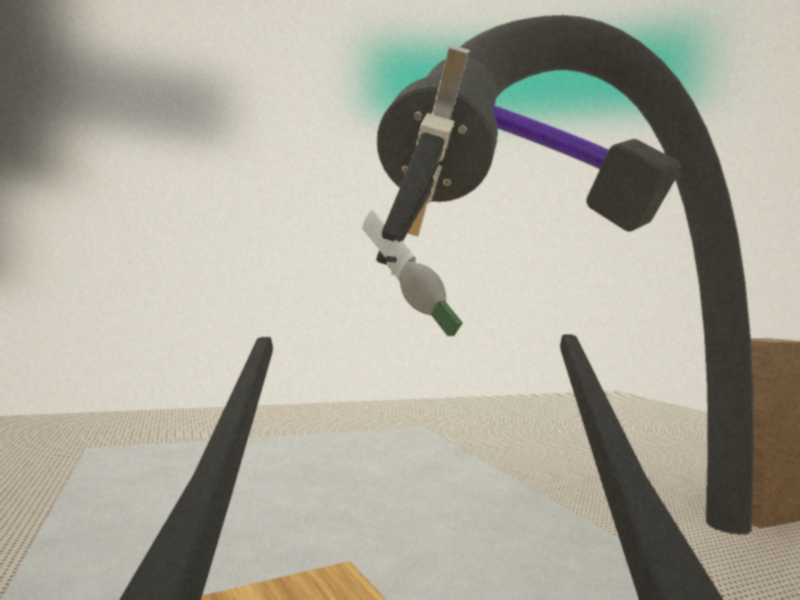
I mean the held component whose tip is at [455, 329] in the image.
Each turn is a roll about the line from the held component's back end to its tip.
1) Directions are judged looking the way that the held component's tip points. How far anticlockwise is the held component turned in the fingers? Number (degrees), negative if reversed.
16.3
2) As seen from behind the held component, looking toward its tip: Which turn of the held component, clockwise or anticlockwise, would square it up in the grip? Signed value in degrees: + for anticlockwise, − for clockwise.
-16.3
